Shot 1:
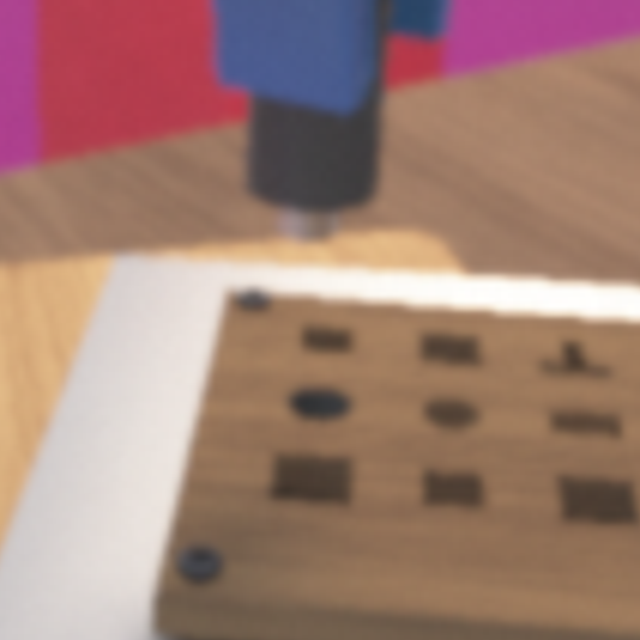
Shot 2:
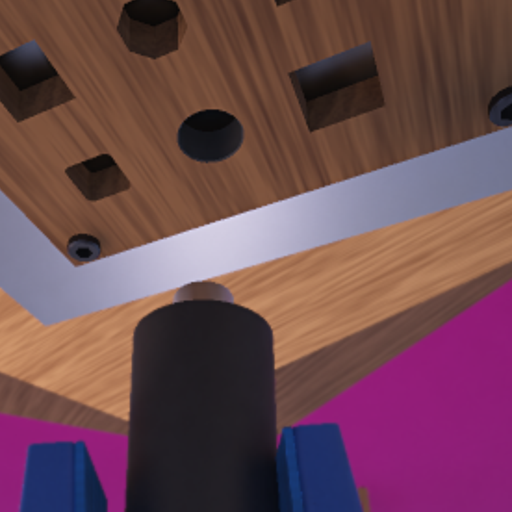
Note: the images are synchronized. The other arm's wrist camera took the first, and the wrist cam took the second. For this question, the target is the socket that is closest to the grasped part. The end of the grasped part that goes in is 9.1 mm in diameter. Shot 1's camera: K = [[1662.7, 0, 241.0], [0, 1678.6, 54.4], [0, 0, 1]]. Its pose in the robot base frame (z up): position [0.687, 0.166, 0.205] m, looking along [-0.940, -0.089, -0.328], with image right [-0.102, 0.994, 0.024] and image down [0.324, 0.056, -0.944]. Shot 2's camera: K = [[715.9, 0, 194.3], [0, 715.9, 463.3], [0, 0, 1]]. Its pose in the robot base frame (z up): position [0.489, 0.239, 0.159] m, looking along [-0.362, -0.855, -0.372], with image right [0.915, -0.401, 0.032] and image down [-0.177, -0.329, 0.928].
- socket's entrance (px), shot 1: [320, 403]
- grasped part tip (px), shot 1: [308, 232]
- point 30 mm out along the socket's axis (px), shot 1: [327, 226]
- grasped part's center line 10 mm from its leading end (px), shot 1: [312, 170]
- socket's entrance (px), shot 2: [210, 137]
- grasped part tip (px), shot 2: [203, 298]
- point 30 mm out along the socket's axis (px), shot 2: [218, 296]
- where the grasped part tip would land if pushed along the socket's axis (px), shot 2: [197, 158]
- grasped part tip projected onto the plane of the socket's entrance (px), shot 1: [302, 390]
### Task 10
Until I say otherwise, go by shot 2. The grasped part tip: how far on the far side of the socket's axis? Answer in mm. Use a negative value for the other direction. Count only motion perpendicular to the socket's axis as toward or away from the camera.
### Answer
4.1
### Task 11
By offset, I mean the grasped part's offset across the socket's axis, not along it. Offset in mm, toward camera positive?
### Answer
-4.1 mm
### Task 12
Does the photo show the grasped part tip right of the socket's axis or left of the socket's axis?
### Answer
left
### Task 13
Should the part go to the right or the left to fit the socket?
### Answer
It should go to the right.
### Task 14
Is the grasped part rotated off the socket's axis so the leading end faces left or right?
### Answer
right
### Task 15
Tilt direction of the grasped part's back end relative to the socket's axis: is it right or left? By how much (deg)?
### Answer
2° left
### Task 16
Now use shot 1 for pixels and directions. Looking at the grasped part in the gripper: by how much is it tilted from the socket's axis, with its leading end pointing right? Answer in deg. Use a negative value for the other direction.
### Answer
-1
